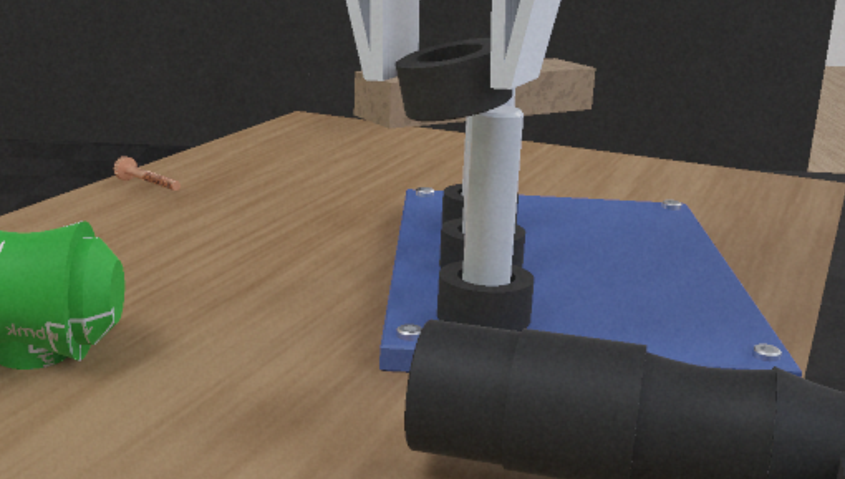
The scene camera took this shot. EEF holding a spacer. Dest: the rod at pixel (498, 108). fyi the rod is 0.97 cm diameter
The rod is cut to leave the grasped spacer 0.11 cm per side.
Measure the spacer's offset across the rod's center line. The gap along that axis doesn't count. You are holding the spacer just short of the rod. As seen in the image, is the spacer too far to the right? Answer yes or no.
No
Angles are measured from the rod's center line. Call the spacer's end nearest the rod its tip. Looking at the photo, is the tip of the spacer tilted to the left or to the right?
To the right.
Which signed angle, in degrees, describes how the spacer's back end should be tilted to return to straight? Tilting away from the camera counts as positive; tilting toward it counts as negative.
+3°
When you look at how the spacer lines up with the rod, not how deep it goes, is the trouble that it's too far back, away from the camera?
No
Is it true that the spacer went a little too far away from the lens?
No
